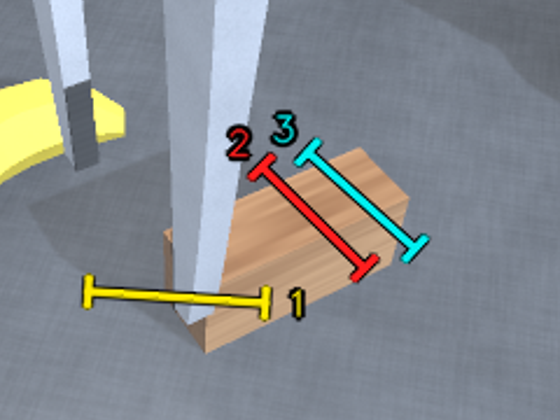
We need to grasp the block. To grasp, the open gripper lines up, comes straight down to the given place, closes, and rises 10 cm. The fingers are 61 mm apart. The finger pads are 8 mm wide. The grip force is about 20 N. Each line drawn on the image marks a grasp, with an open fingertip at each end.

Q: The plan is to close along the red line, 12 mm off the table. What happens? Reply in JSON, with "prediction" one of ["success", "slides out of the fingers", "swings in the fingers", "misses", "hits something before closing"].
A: {"prediction": "success"}
